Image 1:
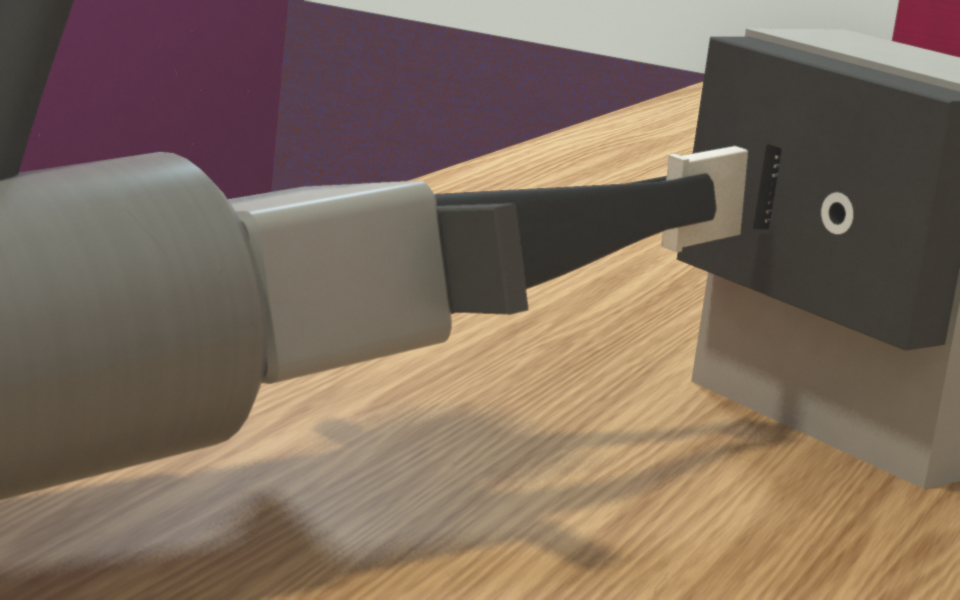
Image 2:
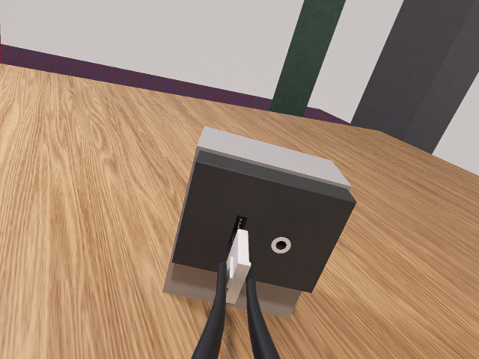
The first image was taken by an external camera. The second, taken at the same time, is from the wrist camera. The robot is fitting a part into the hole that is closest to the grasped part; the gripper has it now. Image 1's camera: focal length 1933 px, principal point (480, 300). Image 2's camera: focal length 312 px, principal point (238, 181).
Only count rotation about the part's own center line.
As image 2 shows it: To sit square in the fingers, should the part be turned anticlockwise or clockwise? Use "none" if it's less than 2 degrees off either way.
anticlockwise

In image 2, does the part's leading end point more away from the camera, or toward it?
away

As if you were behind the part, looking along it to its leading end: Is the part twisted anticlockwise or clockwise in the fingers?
clockwise

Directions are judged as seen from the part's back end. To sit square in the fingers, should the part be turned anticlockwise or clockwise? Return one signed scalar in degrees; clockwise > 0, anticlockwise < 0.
-16
